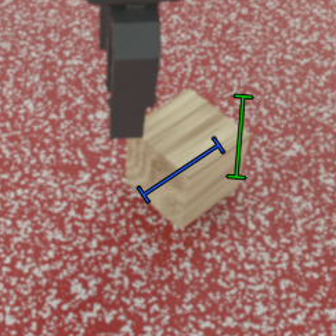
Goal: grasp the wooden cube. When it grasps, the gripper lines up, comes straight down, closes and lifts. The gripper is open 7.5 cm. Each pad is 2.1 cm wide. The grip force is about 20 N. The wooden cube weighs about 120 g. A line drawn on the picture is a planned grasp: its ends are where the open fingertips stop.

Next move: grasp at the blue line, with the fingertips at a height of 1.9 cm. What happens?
It's held firmly, and lifts cleanly.
